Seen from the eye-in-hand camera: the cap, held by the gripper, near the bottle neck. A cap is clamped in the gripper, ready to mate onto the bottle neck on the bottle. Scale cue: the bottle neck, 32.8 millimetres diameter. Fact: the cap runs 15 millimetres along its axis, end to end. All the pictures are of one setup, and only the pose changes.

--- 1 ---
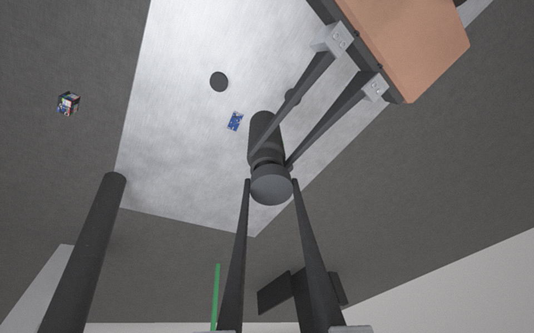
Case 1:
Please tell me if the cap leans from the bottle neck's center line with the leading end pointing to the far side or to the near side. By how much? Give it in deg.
0 degrees
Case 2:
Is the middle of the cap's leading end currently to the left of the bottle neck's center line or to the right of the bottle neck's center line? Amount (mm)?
3 mm right
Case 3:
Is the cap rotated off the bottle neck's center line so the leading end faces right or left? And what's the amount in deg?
1 degree right
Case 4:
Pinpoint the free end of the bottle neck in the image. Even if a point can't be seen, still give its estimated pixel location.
[267, 171]

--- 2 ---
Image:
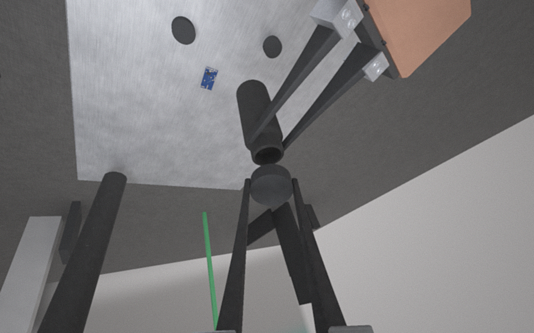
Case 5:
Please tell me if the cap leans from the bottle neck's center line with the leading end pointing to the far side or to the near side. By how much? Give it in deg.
18 degrees to the far side
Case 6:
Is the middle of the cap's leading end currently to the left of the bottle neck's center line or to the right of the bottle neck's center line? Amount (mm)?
3 mm left
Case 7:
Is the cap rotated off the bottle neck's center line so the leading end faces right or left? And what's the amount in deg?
7 degrees right
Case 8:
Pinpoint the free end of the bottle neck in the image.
[268, 156]

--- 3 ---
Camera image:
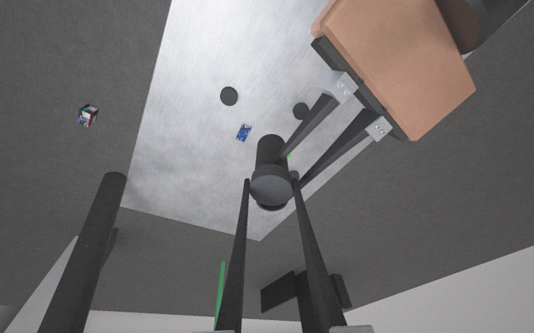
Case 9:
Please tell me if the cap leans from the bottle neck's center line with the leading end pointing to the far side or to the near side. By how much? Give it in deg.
1 degree to the near side
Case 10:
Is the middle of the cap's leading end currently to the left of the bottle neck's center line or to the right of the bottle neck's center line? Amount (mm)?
0 mm
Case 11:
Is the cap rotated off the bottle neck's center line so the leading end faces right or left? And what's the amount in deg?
4 degrees right
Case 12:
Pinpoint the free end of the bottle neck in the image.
[271, 201]

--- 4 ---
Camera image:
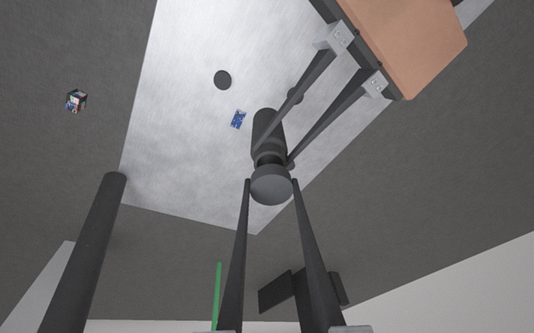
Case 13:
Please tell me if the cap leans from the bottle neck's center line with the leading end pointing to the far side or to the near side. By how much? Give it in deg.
0 degrees
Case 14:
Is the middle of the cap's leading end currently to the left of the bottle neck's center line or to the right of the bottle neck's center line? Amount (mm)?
0 mm
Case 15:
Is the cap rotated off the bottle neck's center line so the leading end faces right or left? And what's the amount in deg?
0 degrees
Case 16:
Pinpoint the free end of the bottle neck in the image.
[269, 165]

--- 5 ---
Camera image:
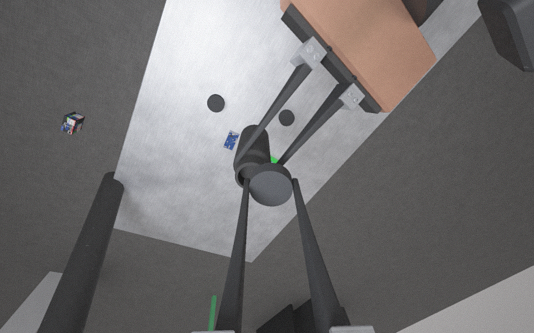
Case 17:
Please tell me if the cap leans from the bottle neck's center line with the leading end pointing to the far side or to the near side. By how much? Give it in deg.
0 degrees
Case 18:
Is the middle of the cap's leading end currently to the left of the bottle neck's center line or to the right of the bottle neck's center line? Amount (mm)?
19 mm right
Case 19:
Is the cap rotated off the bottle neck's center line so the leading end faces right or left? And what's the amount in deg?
6 degrees right
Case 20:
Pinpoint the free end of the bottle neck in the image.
[251, 177]

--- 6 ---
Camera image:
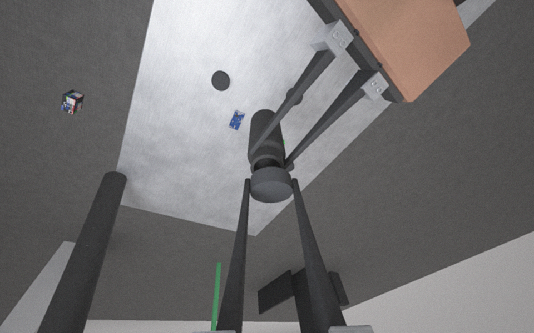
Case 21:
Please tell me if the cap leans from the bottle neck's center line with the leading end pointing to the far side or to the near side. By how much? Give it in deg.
15 degrees to the near side
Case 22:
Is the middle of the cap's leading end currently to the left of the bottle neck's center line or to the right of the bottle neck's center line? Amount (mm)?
3 mm right
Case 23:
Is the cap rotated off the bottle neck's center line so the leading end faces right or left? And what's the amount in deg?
1 degree right
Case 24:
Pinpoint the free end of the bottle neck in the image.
[267, 169]

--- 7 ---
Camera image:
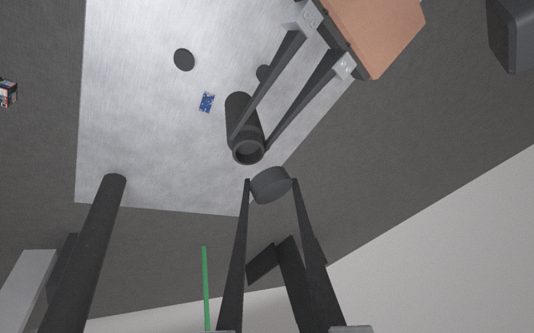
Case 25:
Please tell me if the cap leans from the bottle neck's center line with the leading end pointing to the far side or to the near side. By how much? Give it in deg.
14 degrees to the near side
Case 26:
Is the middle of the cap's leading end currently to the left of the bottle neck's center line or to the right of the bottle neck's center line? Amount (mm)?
12 mm right
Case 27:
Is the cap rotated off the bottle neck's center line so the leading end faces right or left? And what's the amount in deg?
15 degrees left
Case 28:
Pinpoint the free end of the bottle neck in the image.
[248, 153]

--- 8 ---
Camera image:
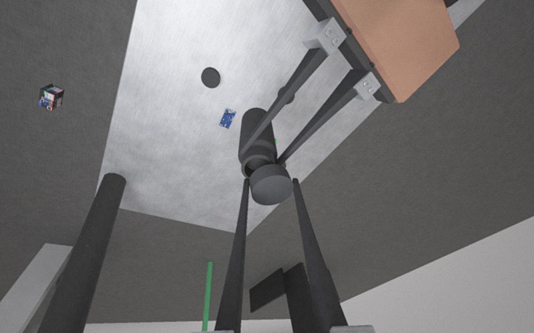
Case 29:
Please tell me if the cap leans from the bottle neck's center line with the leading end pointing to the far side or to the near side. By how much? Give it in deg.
3 degrees to the near side
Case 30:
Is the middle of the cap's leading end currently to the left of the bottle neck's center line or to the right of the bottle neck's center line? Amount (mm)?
9 mm right
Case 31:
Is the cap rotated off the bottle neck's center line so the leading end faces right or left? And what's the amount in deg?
8 degrees left
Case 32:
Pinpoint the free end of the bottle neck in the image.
[258, 169]
